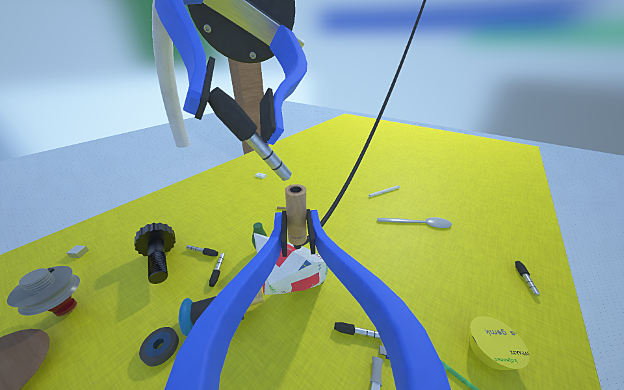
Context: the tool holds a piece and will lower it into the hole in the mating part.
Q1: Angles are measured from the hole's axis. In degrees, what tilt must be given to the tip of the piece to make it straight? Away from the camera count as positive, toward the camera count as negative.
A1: -11.0°
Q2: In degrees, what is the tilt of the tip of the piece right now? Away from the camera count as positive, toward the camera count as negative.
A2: +11.0°
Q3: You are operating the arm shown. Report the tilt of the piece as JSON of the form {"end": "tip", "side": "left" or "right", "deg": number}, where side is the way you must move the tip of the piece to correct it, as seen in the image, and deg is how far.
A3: {"end": "tip", "side": "left", "deg": 31.7}
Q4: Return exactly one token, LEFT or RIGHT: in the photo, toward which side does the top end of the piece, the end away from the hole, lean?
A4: LEFT
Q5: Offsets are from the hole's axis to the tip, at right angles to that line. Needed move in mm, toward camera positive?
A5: -5.4 mm
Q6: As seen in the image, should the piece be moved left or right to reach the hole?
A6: Right
